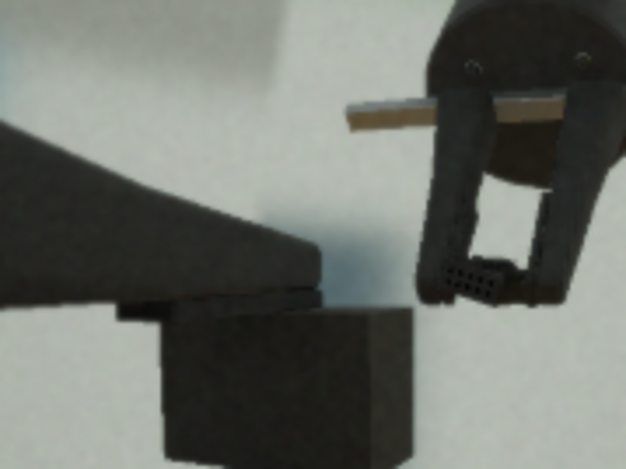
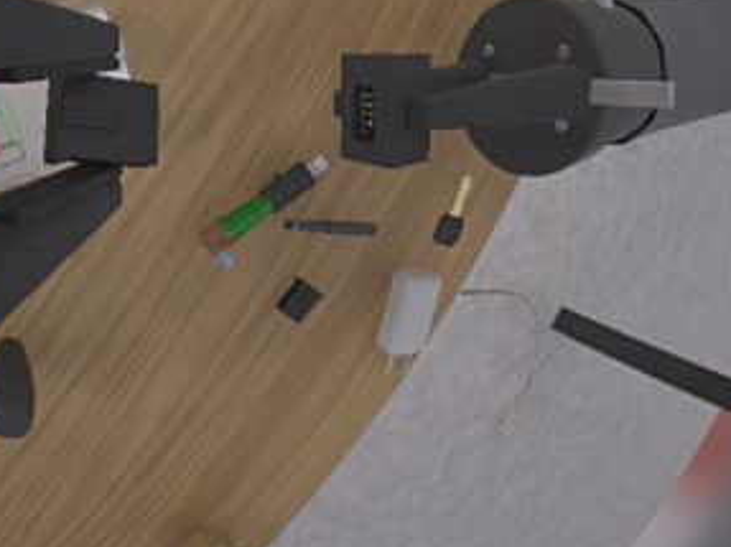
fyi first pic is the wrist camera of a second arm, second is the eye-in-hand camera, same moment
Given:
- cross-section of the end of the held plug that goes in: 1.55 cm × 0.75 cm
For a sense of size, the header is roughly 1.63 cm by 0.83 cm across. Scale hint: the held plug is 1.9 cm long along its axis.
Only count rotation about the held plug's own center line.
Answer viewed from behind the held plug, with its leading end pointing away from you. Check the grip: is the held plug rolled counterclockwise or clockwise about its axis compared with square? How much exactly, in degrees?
counterclockwise, 16 deg
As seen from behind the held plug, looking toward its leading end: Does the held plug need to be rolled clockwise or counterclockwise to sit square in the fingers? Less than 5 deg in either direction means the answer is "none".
clockwise
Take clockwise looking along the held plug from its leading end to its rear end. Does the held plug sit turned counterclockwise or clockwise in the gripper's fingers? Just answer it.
clockwise
